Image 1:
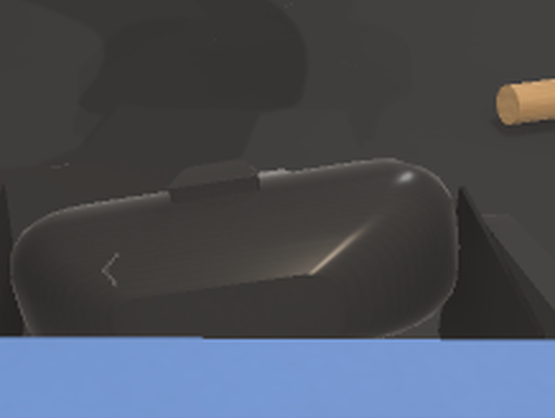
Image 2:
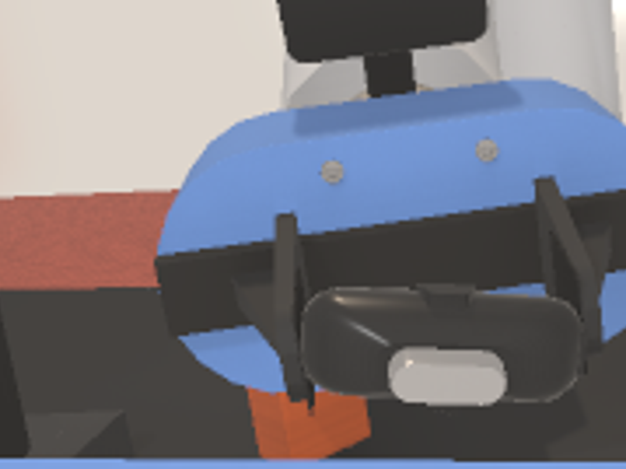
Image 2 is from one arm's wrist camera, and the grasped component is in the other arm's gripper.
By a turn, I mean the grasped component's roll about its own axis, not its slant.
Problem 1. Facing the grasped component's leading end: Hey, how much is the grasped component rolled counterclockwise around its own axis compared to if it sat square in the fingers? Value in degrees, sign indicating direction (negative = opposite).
-11
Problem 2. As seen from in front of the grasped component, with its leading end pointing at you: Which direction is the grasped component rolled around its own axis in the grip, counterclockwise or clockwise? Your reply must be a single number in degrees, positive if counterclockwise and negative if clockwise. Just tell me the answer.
-11
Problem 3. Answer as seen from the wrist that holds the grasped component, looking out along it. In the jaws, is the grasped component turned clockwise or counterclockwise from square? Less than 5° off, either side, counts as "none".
counterclockwise
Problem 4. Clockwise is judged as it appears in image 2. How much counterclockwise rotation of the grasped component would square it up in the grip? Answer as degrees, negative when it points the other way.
+11
